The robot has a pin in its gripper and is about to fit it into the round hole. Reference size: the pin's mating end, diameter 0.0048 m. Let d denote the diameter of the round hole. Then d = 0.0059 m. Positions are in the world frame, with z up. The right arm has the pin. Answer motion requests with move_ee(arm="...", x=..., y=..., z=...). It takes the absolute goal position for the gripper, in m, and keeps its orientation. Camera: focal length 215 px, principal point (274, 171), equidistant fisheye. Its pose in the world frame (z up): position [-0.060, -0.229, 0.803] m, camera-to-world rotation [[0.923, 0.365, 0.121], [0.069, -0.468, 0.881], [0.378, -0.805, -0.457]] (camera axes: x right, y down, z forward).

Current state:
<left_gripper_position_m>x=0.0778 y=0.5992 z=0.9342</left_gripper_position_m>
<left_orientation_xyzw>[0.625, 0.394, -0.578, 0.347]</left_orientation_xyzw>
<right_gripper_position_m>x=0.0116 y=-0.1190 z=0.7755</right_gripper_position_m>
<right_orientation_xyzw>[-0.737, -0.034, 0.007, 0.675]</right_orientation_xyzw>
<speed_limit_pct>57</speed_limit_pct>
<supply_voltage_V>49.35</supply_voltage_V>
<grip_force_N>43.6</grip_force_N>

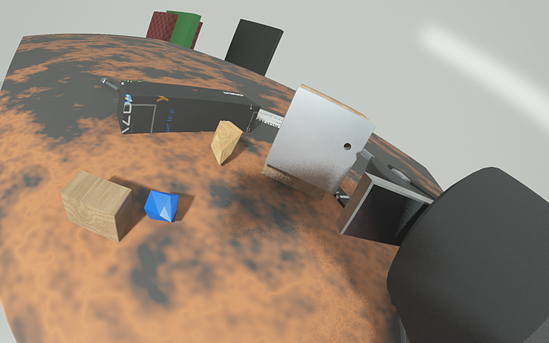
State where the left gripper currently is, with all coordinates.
x=0.0778 y=0.5992 z=0.9342

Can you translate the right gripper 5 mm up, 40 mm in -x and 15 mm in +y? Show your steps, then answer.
Now at x=0.0116 y=-0.1190 z=0.7755
Move by x=-0.0400 y=0.0150 z=0.0050
x: 0.0116 - 0.0400 = -0.0284
y: -0.1190 + 0.0150 = -0.1040
z: 0.7755 + 0.0050 = 0.7805
Answer: move_ee(arm="right", x=-0.0284, y=-0.1040, z=0.7805)

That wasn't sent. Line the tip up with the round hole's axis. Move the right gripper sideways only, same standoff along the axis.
move_ee(arm="right", x=0.0024, y=-0.1178, z=0.7710)

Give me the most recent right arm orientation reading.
[-0.737, -0.034, 0.007, 0.675]
